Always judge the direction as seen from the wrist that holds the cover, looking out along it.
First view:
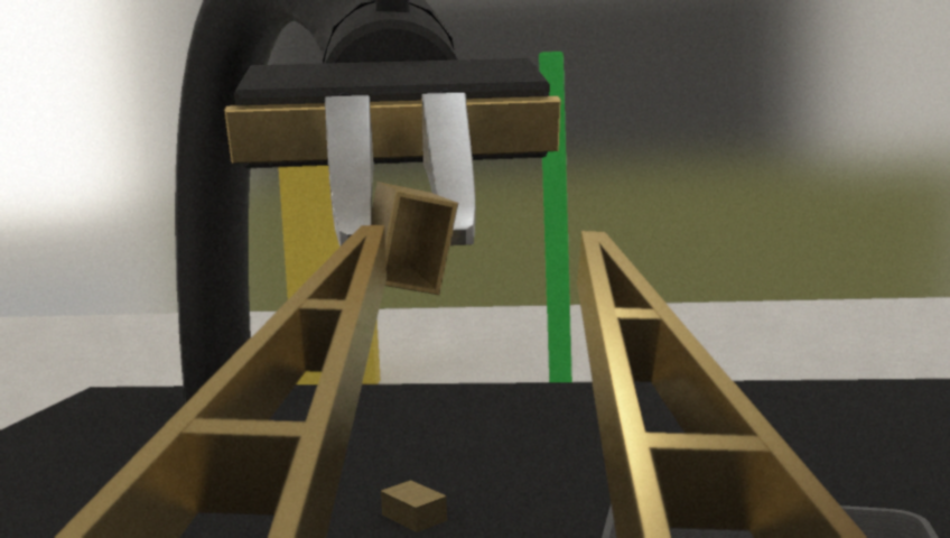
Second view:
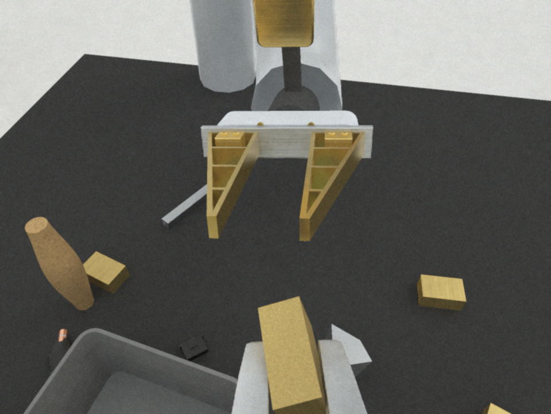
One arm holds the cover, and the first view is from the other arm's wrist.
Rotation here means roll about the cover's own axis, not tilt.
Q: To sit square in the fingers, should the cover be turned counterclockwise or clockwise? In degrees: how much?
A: Clockwise, 14°
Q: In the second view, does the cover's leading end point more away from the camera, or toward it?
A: Away
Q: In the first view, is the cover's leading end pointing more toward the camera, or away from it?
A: Toward
